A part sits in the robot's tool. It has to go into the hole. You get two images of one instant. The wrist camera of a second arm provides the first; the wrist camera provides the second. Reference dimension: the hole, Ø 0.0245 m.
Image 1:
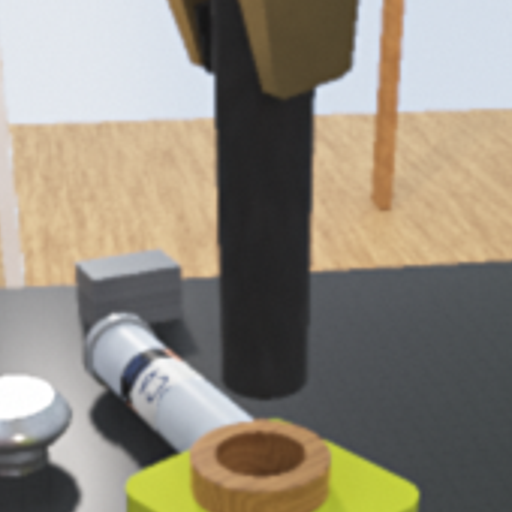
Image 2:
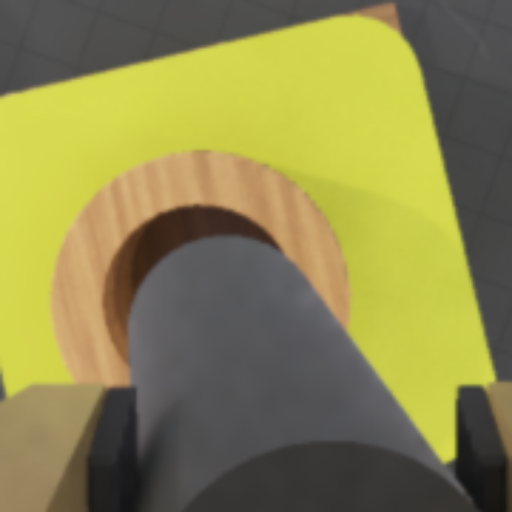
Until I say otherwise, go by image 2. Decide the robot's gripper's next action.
Swing the part's rear end 5° to the left and 3° toward the top of the picture, pivoting on its leading end. Move the part 4 mm to the left and 1 mm toward the top of the picture. Then guide it straight in.
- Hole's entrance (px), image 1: (260, 453)
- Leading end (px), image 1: (264, 376)
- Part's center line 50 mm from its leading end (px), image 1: (264, 189)
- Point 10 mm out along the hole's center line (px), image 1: (260, 420)
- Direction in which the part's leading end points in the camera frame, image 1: [0.00, 0.81, 0.59]
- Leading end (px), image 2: (226, 332)
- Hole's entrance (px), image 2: (200, 301)
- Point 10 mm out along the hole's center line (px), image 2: (196, 308)
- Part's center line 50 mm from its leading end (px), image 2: (259, 429)
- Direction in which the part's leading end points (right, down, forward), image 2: [-0.07, -0.05, 1.00]
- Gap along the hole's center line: 25 mm
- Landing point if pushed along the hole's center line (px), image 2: (231, 311)
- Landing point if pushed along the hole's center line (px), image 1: (263, 461)
